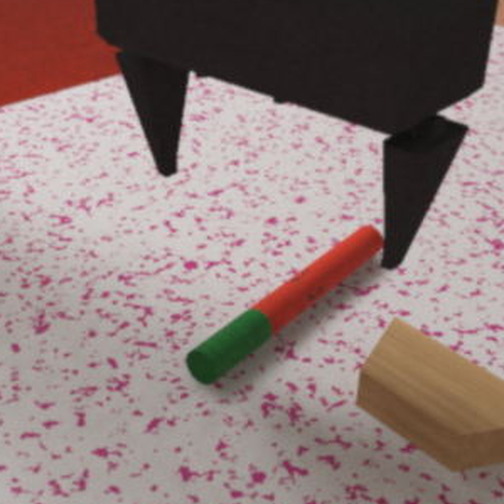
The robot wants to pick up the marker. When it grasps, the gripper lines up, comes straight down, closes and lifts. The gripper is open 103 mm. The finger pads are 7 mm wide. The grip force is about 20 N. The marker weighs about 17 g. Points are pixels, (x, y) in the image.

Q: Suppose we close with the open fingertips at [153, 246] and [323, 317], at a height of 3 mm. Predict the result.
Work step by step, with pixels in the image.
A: Way in: clear.
The fingers overlap it by 13 mm from their tips.
Width at the pads: 15 mm
Once gripped, the pads press on it head-on.
Weight: about 17 g
Center of mass: [294, 296], 0 mm horizontally from the middle of where it's gripped
The pads can hold that.
Answer: It's held firmly, and lifts cleanly.
